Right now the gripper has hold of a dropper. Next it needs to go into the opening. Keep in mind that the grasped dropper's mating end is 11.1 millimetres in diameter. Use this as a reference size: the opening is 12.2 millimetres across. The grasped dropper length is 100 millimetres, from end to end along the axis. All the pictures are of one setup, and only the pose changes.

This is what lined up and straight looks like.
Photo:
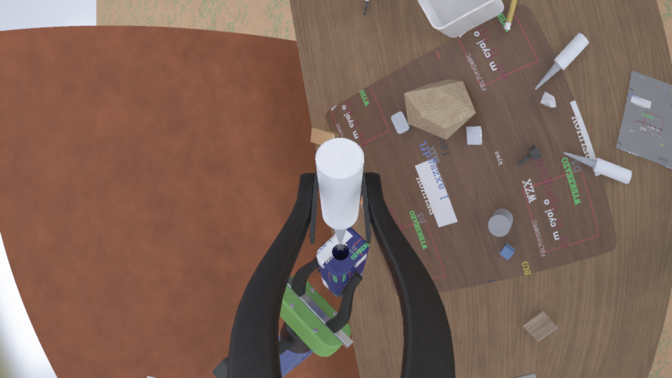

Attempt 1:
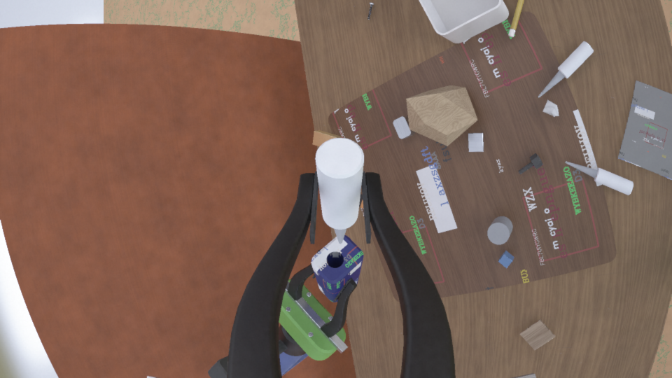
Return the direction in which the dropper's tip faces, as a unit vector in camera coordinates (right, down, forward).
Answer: [0.01, 0.46, 0.89]

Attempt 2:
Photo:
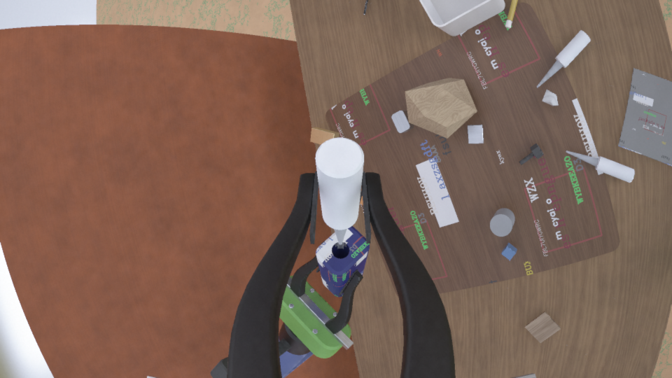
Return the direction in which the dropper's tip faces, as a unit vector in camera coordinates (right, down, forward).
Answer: [0.01, 0.47, 0.88]
